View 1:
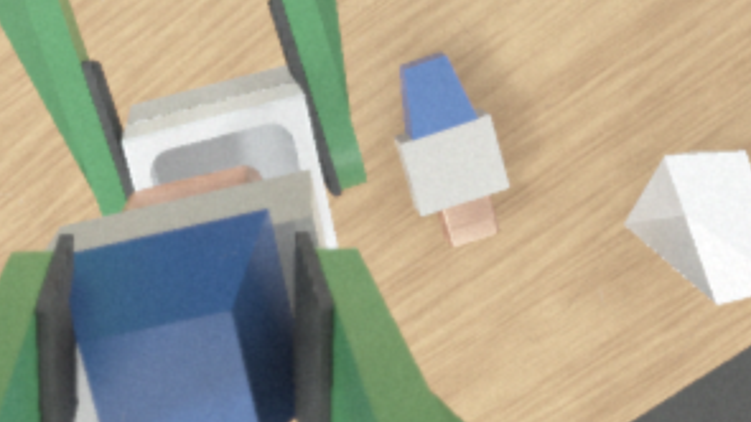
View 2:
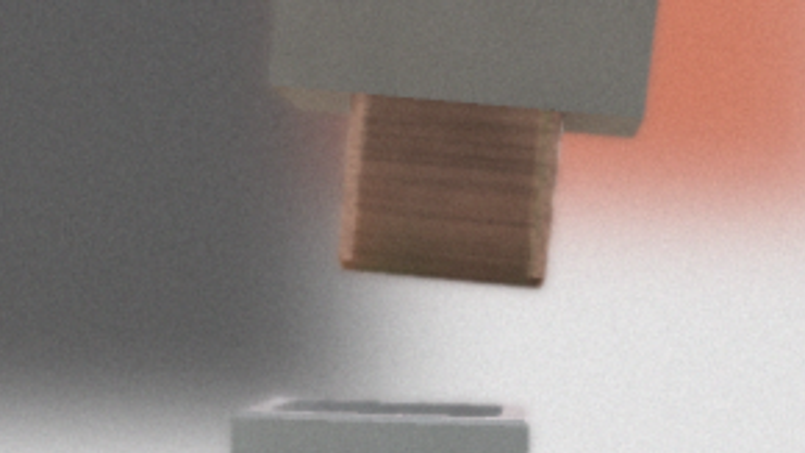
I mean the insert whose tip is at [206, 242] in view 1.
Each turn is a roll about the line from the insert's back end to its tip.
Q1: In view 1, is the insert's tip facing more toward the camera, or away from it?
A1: away
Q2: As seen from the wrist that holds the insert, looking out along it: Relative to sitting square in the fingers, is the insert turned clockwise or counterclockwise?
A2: counterclockwise
